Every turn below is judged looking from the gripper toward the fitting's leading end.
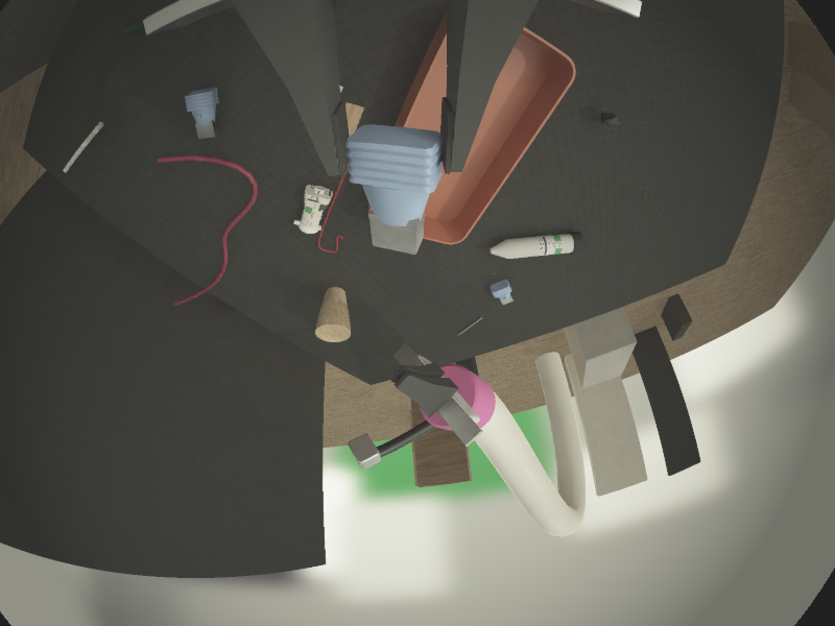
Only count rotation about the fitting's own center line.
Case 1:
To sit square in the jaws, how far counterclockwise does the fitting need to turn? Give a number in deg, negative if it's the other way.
19
